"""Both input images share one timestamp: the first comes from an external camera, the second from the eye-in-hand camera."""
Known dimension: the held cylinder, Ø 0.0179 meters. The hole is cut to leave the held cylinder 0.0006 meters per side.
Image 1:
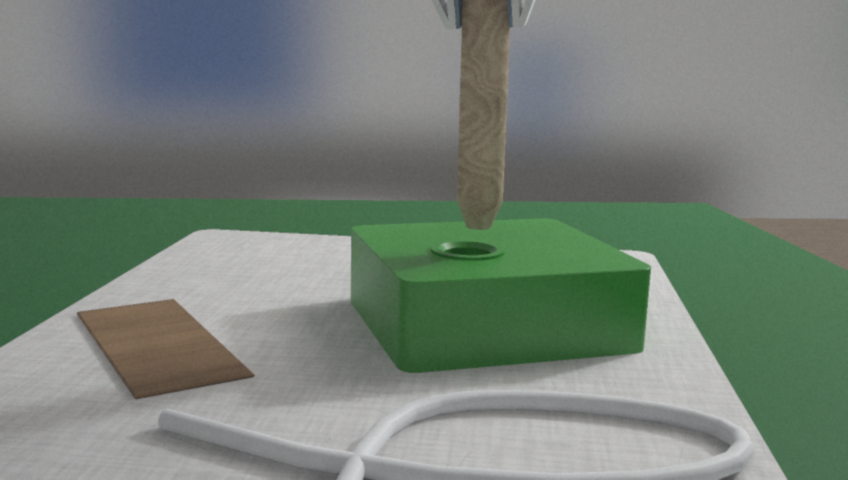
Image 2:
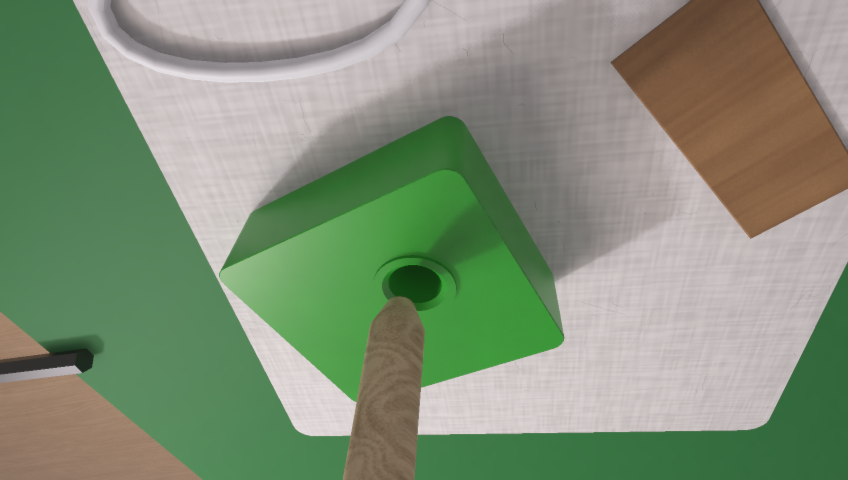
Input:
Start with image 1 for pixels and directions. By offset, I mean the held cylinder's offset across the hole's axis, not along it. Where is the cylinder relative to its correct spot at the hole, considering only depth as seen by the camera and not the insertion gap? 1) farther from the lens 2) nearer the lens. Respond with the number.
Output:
2

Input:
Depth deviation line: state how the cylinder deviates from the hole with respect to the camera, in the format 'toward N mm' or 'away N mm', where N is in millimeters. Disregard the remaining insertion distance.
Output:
toward 0.9 mm

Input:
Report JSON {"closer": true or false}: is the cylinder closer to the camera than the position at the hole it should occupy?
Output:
{"closer": true}

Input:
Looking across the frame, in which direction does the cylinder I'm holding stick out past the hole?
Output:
To the right.

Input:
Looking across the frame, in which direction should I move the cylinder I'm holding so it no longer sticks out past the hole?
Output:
To the left.

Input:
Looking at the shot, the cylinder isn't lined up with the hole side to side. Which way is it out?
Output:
Right
